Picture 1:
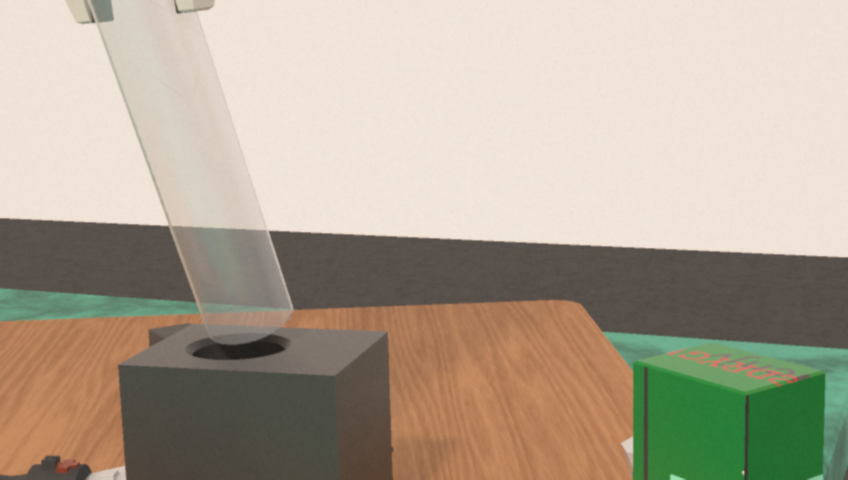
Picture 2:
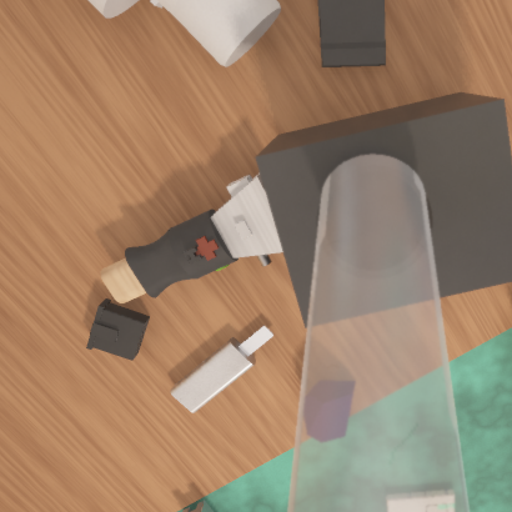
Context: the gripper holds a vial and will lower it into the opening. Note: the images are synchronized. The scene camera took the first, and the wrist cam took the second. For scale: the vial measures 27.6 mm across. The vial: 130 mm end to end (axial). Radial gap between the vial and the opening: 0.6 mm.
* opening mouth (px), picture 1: (238, 346)
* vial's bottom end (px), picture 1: (251, 322)
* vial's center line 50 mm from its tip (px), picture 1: (203, 181)
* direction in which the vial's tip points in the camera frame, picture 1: [0.23, 0.86, 0.46]
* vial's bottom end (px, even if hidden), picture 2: (373, 199)
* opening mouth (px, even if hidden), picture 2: (374, 224)
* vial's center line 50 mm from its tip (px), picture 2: (375, 333)
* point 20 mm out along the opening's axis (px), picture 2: (379, 243)
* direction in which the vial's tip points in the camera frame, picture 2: [-0.01, -0.67, 0.74]
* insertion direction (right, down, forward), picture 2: [-0.06, -0.36, 0.93]
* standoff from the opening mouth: 5.7 mm
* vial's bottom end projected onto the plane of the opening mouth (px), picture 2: (372, 195)
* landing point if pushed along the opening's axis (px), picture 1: (252, 339)
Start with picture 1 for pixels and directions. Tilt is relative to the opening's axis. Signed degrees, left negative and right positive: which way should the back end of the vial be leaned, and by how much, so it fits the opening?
+14°
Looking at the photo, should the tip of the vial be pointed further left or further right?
It should be pointed further left.
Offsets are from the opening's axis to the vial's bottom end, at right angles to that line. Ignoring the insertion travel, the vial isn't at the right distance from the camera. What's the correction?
Bring it closer to the camera.
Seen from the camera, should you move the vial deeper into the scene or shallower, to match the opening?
Shallower
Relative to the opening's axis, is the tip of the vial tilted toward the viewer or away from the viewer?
away
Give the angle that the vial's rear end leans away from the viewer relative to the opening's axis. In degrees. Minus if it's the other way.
-16
